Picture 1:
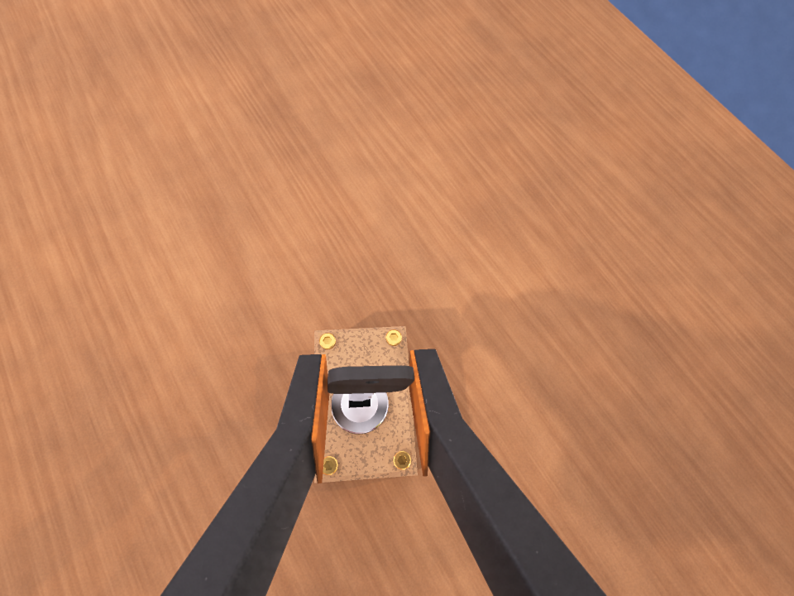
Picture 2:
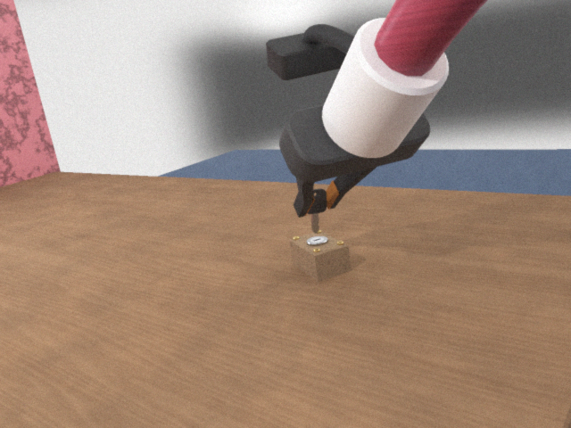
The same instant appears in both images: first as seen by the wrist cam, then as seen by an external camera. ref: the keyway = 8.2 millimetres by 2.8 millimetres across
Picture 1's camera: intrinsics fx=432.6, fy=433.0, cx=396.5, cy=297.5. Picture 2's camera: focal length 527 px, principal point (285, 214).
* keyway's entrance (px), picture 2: (317, 239)
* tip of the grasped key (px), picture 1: (359, 397)
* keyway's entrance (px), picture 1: (359, 403)
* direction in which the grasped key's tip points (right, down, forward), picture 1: [-0.17, 0.36, 0.92]

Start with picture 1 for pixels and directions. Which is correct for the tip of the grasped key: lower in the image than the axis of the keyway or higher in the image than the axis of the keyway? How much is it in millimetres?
1 mm higher

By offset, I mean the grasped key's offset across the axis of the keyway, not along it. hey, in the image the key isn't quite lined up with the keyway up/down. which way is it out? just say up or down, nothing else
up
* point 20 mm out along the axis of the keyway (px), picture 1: (357, 395)
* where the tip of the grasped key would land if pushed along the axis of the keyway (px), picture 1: (359, 400)
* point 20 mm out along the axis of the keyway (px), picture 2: (314, 221)
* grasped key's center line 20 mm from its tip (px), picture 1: (364, 388)

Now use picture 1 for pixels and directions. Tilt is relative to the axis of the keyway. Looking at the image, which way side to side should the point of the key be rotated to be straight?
Right
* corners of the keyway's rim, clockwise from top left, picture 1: (348, 400), (370, 398), (370, 406), (348, 407)
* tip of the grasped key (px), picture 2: (315, 233)

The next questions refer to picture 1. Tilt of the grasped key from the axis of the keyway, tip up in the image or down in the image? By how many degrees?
0 deg

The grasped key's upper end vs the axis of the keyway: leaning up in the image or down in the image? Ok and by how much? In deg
0 deg
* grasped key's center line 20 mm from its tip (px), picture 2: (315, 213)
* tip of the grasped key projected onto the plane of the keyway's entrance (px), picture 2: (316, 239)
